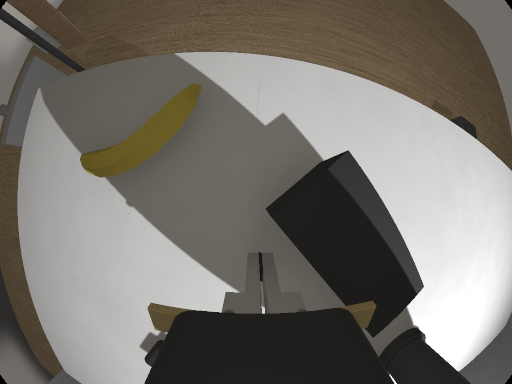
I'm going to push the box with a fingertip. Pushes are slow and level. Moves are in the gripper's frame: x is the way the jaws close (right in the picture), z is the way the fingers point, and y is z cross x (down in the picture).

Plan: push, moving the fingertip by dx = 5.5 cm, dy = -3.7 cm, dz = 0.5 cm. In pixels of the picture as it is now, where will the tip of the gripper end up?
(323, 216)

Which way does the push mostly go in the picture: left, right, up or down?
right

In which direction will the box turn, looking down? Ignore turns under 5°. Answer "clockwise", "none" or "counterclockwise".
clockwise

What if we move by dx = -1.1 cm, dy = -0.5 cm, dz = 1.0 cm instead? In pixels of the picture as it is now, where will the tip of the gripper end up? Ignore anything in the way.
(248, 248)

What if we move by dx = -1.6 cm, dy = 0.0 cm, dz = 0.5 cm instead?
(241, 255)
